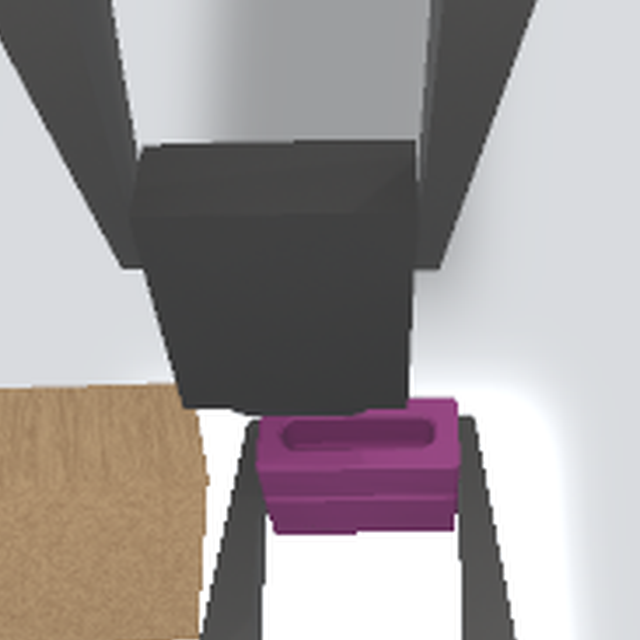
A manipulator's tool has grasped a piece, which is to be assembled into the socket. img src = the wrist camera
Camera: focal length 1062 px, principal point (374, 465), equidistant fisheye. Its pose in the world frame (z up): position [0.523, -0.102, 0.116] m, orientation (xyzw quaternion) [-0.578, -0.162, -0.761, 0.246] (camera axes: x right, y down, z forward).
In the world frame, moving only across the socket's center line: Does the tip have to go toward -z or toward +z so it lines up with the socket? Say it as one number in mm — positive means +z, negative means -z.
+8.3
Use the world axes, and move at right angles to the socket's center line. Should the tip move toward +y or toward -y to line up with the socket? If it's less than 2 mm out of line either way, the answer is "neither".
-y
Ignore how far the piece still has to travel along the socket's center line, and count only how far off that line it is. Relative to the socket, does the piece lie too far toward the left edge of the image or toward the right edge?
It lies too far toward the left edge.
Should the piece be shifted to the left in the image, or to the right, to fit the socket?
It should be shifted to the right.
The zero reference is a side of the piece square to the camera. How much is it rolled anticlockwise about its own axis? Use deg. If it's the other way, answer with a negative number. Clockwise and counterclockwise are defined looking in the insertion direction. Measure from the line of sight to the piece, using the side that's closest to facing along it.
-8
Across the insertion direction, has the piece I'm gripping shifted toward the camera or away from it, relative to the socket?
It has shifted away from the camera.
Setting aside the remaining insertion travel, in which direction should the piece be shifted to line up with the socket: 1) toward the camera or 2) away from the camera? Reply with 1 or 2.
1
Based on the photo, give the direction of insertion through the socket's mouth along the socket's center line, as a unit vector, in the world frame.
[0.97, 0.00, 0.26]
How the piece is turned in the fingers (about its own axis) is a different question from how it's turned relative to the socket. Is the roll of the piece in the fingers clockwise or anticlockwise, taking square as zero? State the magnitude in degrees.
0°
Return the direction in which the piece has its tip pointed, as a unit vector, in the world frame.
[0.97, 0.08, 0.23]
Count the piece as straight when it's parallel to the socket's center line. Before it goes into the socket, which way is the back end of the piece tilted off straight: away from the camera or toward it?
The back end is tilted 4° toward the camera.
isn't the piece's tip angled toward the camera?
no
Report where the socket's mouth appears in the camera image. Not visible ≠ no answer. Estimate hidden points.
(357, 431)
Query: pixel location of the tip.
(299, 401)
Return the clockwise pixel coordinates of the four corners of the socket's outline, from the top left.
(283, 417), (433, 415), (434, 445), (281, 448)
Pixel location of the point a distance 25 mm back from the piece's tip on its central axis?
(289, 312)
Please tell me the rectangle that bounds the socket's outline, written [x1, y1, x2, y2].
[281, 415, 434, 448]
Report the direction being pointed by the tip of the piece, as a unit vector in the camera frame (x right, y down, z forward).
[0.00, 0.47, 0.88]
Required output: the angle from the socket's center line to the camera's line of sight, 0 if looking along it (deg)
34
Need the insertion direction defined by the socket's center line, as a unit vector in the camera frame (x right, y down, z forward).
[0.04, 0.53, 0.85]
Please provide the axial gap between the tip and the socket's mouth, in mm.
2.2
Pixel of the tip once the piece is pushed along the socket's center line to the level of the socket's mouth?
(300, 408)
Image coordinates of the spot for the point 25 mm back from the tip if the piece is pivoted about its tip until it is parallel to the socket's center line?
(282, 303)
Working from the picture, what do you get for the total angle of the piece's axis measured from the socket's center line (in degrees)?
5
